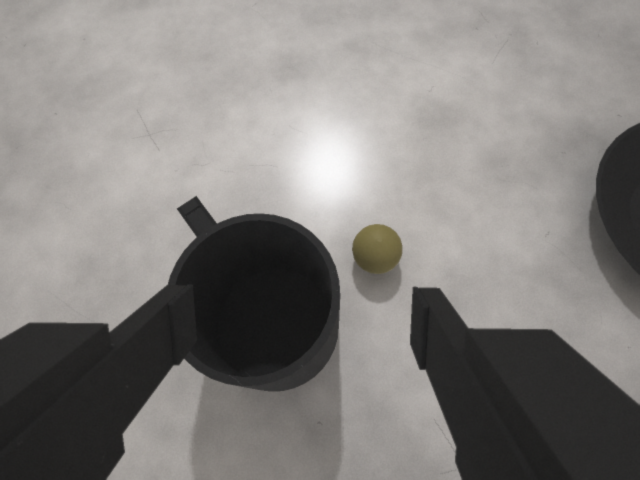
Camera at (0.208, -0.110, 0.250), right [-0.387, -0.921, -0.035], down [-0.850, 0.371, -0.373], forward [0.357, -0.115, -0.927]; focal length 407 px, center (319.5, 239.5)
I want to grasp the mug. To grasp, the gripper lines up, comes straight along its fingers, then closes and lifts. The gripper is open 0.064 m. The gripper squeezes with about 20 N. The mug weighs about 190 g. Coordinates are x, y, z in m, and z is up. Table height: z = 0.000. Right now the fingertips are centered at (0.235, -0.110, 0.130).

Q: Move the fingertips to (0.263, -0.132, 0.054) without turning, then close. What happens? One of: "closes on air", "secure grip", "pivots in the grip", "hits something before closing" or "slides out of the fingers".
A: secure grip
